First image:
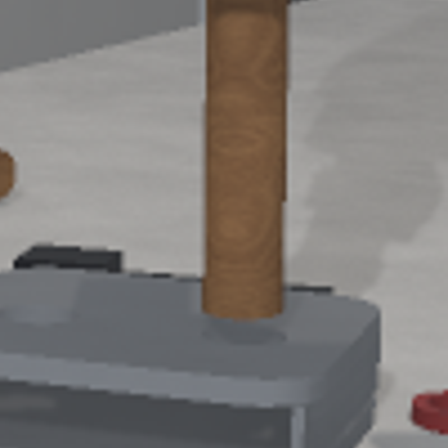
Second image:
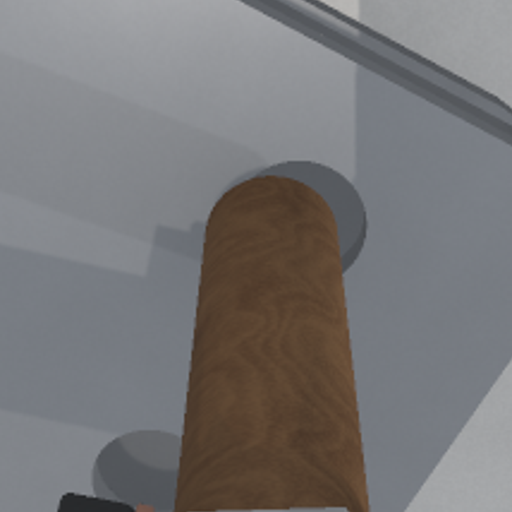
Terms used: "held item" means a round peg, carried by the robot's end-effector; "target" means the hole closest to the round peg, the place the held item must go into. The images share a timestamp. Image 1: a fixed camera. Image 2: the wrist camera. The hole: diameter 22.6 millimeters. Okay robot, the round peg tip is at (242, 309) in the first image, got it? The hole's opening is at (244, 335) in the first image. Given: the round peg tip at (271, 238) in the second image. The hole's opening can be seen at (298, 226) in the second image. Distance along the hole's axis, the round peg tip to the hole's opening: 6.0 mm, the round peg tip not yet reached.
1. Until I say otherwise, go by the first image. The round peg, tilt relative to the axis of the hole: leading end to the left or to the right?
right
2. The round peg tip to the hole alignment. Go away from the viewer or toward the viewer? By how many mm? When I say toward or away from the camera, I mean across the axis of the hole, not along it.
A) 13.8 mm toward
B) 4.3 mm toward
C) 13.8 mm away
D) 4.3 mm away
B
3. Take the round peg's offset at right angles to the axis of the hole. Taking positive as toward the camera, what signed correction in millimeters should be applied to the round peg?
+4.3 mm
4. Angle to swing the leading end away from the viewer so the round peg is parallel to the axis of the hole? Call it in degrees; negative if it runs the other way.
-1
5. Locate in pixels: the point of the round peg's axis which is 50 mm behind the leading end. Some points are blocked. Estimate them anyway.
(245, 121)
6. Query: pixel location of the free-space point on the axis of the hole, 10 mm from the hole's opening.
(245, 298)
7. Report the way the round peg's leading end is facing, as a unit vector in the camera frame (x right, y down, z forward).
[-0.01, 0.97, 0.23]
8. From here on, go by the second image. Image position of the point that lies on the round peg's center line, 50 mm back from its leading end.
(271, 407)
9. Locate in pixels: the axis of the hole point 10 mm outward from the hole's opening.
(298, 250)
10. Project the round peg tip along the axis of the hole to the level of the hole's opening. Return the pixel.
(271, 224)
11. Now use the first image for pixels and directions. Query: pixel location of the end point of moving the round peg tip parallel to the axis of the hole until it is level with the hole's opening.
(241, 331)
